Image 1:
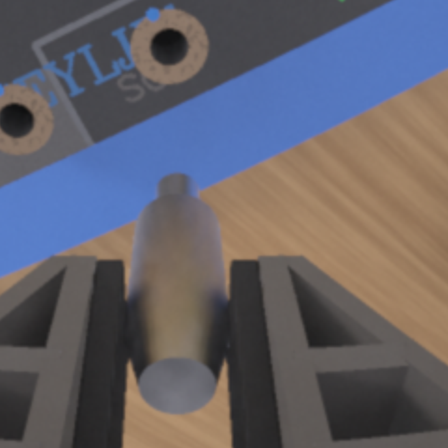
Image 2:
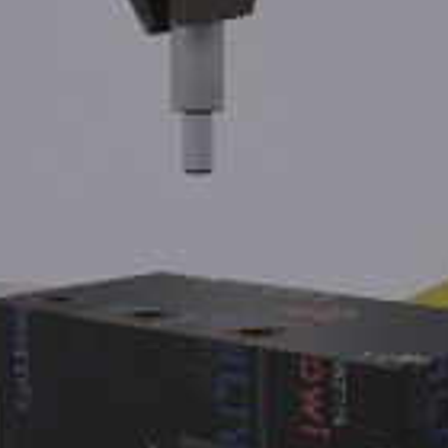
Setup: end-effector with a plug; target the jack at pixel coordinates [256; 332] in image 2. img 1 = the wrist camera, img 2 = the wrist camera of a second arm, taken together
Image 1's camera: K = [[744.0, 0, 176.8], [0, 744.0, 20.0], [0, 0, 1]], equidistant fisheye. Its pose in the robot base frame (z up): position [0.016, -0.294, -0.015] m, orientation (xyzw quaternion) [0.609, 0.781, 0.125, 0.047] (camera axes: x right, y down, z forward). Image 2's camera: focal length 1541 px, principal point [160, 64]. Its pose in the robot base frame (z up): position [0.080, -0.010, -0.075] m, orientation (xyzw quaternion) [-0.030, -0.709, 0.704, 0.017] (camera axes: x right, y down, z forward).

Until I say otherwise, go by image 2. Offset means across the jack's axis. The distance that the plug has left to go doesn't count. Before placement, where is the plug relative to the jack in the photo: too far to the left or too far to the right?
It's too far to the left.
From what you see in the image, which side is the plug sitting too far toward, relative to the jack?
The left
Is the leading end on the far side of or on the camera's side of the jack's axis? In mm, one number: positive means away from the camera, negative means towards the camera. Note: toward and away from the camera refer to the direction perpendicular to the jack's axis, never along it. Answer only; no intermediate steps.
-2.7
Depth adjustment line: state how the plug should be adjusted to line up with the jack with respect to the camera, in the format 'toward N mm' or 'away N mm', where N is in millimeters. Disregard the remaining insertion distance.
away 2.7 mm
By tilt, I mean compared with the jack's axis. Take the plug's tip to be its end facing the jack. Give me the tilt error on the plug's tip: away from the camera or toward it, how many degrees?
Toward the camera, 5°
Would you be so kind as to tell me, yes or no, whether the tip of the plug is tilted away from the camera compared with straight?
No
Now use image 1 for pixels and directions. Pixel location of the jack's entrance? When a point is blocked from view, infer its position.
[169, 47]
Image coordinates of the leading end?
[177, 190]
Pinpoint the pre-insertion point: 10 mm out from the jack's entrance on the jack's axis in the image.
[174, 67]
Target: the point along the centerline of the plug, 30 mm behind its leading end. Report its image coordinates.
[177, 331]
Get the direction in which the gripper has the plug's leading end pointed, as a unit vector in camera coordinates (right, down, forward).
[0.00, -0.20, 0.98]
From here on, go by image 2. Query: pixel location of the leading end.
[197, 173]
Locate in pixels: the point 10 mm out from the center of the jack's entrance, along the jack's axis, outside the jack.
[255, 275]
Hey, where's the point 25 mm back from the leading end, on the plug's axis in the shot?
[198, 30]
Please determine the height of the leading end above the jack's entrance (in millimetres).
28.2 mm
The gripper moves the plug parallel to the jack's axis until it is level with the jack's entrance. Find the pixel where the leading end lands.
[200, 335]
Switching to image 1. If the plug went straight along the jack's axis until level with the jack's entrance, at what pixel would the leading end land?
[163, 107]
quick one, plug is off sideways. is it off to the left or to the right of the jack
to the left
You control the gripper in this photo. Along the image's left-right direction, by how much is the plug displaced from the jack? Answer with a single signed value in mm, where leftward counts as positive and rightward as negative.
+2.8 mm
